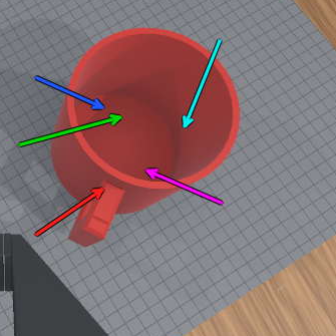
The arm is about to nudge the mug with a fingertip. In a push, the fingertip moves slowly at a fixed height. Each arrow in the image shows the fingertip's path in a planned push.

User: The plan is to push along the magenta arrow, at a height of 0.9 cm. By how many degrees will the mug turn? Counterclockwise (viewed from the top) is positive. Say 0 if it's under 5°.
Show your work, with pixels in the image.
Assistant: The push goes from (221, 202) to (147, 170).
In the image, it goes mostly left.
The center of mass is at (124, 142). Projected to the push's height, it's at (113, 154).
The push's line passes through the center of mass.
Pushing left, through the center of mass, slides it with almost no turn.
Answer: 0
